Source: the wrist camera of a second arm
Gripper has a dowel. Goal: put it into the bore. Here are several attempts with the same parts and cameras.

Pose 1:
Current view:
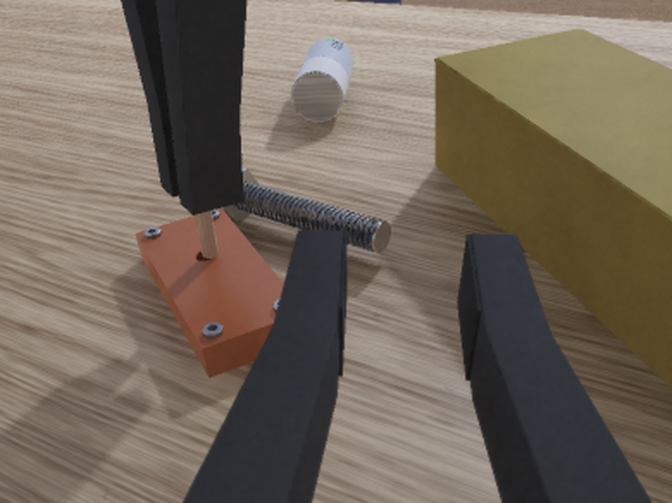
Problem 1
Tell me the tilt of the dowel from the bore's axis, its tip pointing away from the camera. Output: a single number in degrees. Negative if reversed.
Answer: +5.5
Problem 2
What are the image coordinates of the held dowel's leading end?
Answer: x=210, y=255

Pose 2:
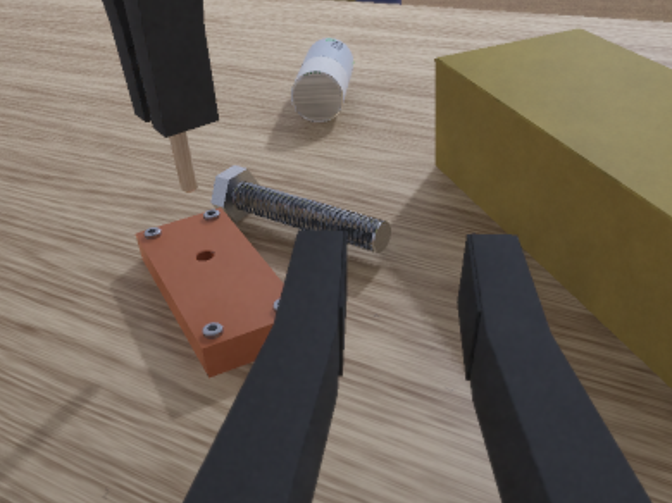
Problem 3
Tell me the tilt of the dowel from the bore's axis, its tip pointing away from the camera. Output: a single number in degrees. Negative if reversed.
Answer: 0.0
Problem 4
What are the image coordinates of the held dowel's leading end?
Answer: x=190, y=190

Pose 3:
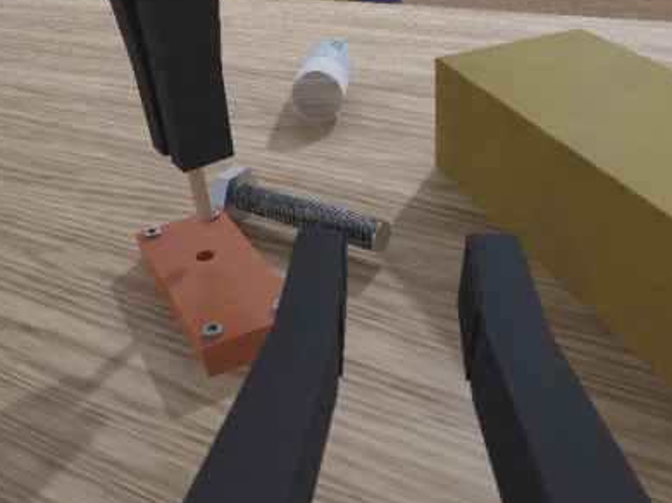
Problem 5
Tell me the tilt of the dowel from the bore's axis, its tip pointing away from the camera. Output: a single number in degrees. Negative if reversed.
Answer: -1.8
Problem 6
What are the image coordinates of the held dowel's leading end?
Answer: x=206, y=219

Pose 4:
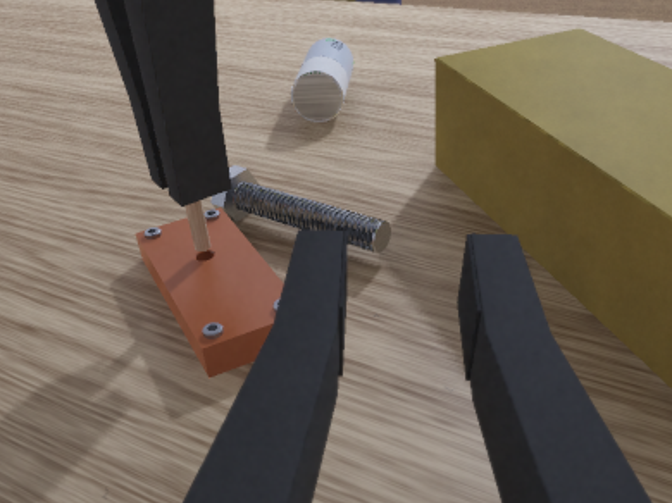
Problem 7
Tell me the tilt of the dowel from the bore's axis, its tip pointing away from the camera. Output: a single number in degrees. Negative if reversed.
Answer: 0.0
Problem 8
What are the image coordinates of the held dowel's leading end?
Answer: x=203, y=249

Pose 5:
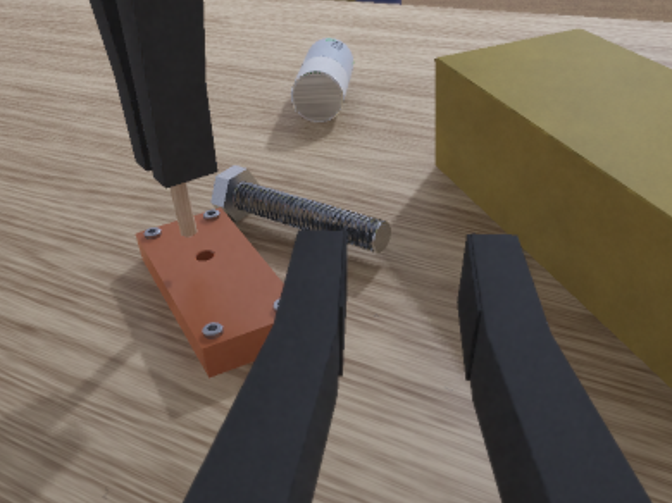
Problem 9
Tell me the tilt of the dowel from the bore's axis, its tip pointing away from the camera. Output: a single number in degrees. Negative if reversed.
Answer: 0.0
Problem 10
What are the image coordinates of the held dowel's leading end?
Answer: x=189, y=234
